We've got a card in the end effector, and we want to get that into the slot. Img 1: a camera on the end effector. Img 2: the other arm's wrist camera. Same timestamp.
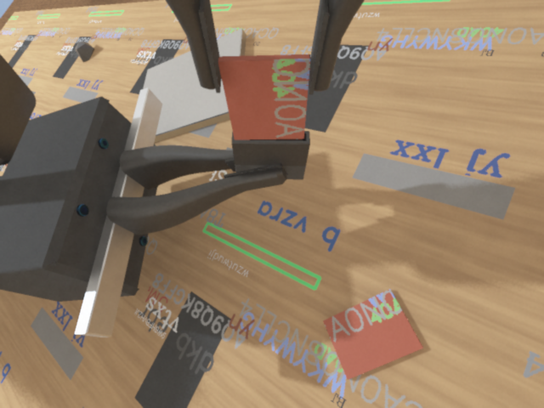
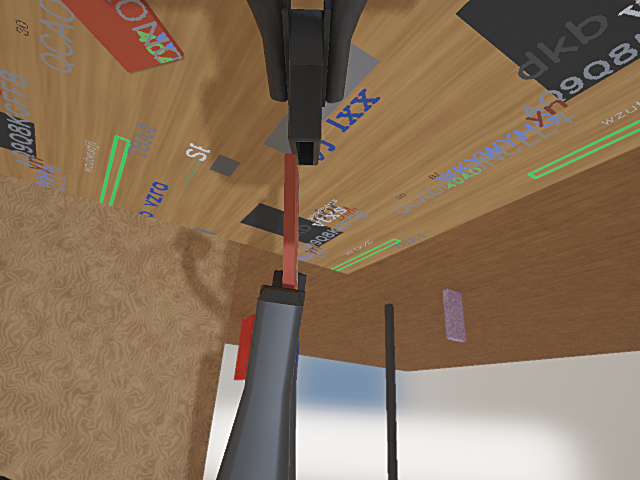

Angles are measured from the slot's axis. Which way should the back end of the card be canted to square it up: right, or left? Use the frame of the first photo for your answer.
It should be canted right.

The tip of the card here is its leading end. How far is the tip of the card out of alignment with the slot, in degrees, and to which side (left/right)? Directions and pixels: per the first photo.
3 degrees, right

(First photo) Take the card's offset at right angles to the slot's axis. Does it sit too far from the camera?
No.

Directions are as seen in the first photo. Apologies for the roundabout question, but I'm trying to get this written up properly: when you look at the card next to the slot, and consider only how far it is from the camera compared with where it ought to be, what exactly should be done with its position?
Move it farther from the camera

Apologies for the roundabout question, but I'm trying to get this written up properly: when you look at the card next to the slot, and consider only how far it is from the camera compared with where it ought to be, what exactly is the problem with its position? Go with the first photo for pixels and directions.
It's too close to the camera

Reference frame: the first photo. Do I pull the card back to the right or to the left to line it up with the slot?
right

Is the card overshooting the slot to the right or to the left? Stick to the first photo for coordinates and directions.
left
